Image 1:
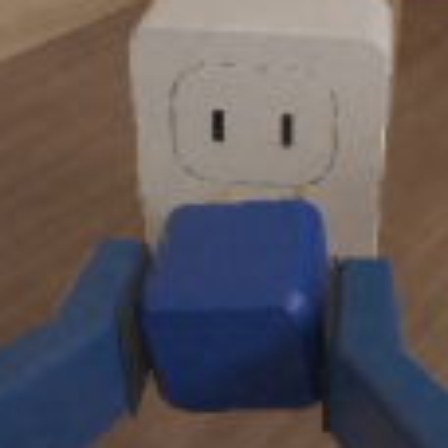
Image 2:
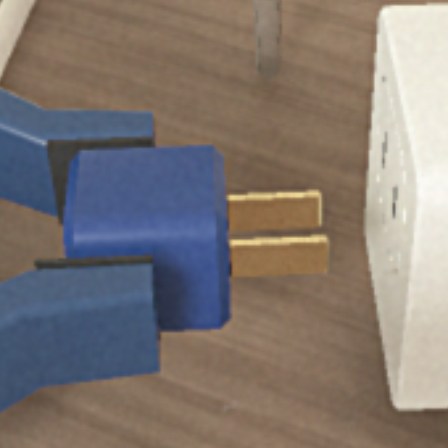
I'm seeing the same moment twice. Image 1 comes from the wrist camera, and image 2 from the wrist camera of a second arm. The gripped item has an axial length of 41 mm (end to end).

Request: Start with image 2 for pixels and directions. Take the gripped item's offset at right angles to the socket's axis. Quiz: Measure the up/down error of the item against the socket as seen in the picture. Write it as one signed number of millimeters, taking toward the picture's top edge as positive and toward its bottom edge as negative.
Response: -9 mm
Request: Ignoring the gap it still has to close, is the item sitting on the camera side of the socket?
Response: No
